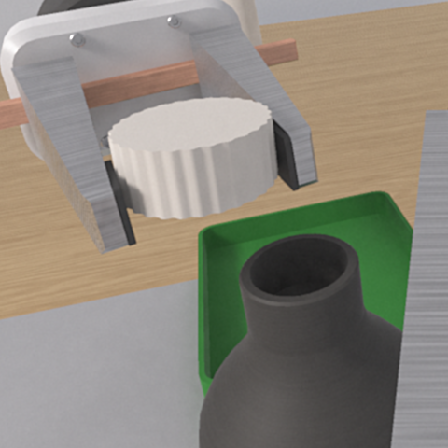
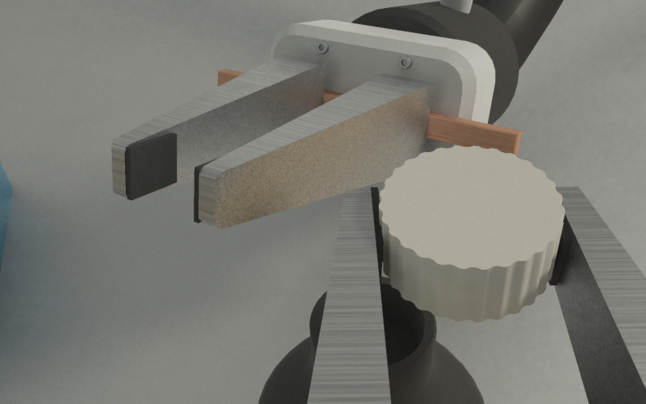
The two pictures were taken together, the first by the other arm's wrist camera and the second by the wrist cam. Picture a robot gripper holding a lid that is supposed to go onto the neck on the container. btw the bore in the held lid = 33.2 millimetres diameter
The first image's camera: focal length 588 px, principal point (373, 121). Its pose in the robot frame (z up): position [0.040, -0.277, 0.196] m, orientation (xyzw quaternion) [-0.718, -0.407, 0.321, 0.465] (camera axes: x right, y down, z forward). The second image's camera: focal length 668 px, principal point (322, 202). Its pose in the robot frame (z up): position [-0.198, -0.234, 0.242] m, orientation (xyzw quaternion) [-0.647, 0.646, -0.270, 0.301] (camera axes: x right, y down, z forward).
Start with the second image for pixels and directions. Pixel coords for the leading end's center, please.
(465, 254)
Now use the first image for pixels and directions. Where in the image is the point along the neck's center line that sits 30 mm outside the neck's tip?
(284, 165)
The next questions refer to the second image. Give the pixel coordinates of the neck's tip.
(372, 322)
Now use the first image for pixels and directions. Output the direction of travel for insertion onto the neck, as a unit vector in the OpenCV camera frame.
[0.08, 0.93, 0.36]
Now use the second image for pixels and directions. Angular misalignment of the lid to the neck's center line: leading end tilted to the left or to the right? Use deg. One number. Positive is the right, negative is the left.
2.5
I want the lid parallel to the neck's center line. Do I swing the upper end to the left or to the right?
right
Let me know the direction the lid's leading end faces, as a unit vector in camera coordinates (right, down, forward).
[0.08, 0.74, 0.67]
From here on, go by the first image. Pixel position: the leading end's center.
(201, 181)
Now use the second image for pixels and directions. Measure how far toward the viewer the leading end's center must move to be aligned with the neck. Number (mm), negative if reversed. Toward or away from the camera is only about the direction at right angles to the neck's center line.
-2
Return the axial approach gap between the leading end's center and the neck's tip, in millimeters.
30 mm
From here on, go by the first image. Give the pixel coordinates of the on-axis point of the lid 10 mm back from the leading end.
(196, 144)
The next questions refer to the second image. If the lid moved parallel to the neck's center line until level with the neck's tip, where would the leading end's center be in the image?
(452, 335)
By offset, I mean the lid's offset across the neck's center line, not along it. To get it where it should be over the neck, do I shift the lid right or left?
left
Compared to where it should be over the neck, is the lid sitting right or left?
right
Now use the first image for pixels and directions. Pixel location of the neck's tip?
(299, 264)
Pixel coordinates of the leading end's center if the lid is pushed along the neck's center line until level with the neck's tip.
(223, 281)
